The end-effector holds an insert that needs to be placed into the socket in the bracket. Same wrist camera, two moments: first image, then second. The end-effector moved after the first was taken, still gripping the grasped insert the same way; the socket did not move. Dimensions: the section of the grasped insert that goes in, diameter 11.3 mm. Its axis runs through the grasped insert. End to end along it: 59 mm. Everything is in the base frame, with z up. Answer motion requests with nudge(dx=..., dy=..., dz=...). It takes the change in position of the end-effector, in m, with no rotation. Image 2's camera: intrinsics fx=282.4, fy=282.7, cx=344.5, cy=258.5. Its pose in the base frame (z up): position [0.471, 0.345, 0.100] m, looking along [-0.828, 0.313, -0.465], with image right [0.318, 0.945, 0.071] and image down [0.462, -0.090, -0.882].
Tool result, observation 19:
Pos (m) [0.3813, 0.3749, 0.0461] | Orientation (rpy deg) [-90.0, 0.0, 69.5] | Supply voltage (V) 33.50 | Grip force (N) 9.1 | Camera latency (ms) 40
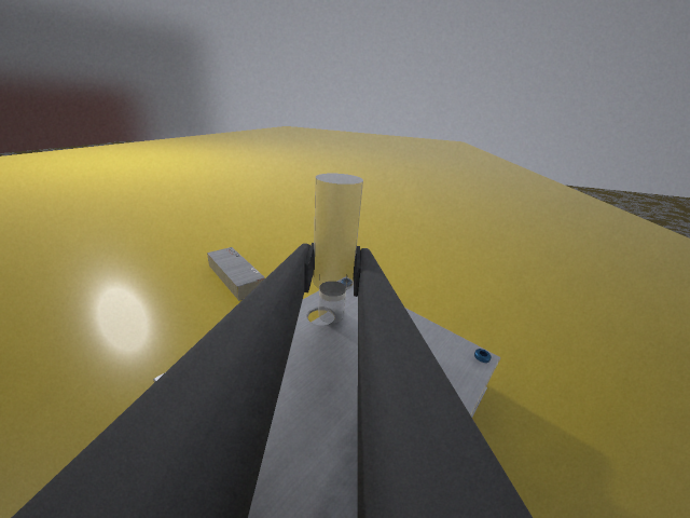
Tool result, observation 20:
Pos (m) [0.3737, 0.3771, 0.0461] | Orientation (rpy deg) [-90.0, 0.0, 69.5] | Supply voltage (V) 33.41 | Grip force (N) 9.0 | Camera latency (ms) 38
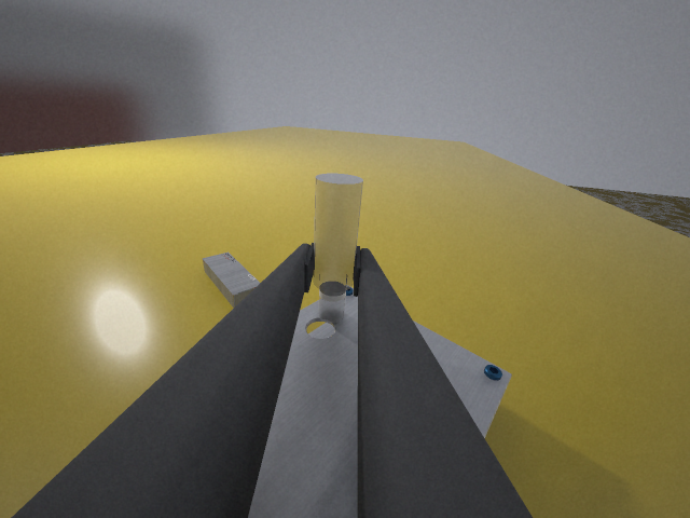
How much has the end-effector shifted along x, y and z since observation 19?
[-0.0076, 0.0022, 0.0000]
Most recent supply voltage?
33.41 V
